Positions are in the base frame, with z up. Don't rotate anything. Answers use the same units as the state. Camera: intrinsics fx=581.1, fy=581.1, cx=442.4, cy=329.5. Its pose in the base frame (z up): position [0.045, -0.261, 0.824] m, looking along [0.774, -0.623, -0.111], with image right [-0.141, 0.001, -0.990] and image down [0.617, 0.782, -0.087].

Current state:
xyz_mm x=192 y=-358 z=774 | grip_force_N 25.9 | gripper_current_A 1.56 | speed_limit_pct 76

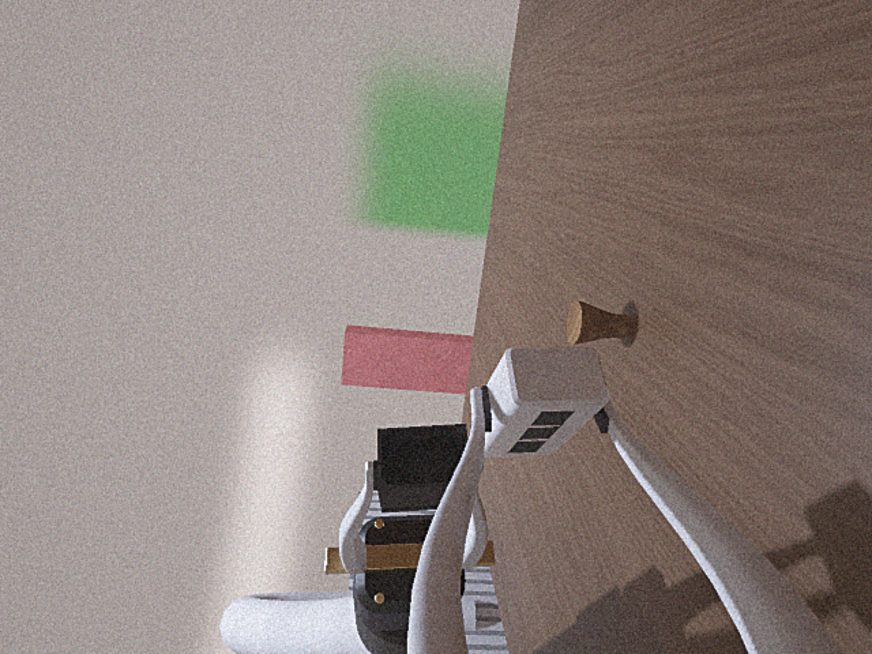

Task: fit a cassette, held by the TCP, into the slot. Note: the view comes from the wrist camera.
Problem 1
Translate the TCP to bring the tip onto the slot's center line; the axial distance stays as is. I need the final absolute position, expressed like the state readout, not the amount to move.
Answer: x=196 y=-363 z=805
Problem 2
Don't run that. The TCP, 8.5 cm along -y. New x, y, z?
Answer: x=192 y=-443 z=774
